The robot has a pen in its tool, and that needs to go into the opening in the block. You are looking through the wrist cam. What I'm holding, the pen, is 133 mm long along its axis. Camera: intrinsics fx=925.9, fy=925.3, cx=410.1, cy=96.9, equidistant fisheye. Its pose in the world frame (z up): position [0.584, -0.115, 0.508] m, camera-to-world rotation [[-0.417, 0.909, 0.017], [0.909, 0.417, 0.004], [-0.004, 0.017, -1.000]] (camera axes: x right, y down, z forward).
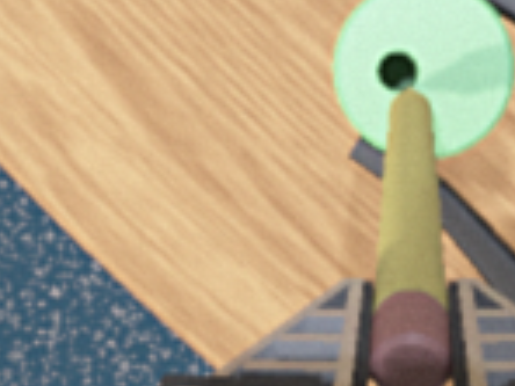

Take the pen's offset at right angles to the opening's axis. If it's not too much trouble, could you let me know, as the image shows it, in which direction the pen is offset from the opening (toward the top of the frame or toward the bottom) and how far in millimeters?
Toward the bottom of the frame, 4 mm

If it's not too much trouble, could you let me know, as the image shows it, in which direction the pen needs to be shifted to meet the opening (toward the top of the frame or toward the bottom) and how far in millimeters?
Toward the top of the frame, 4 mm

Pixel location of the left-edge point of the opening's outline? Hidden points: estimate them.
(376, 71)

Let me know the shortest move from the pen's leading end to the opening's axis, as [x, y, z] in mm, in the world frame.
[-2.6, -4.8, 0.1]

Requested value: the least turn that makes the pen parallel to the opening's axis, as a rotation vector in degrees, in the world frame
[5, -13, 0]

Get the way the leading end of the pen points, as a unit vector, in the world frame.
[-0.23, -0.11, -0.97]

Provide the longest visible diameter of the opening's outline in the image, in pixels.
43

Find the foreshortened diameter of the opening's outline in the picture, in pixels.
42

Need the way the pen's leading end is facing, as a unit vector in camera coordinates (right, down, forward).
[0.00, -0.27, 0.96]

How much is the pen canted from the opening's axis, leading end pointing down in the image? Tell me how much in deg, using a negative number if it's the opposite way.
-14

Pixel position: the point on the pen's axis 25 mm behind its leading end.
(410, 116)

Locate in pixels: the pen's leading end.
(410, 88)

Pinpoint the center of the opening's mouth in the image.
(397, 71)

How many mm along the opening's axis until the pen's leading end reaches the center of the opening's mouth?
Can't tell exactly when looking along the axis: about 0 to 9 mm. A side view would settle it.

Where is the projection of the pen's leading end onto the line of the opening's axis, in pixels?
(397, 71)

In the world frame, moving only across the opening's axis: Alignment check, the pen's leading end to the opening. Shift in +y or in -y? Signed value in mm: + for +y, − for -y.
-5
